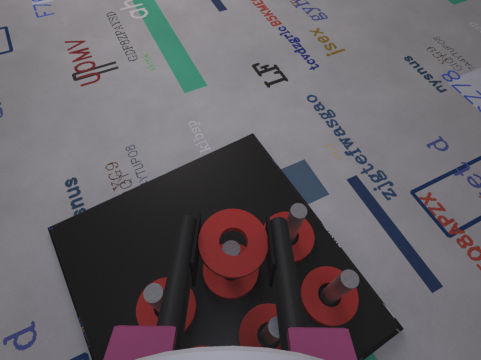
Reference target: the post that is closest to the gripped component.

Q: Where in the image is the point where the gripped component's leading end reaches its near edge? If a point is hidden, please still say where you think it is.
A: (231, 279)
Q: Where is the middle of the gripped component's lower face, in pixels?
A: (232, 244)
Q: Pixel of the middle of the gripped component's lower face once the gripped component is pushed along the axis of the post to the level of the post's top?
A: (232, 248)
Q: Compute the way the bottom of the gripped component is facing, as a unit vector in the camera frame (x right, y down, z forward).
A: [-0.10, 0.45, 0.89]
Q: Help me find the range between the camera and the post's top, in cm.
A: 15.1 cm
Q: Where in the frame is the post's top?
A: (231, 248)
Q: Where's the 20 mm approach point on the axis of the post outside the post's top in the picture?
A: (231, 232)
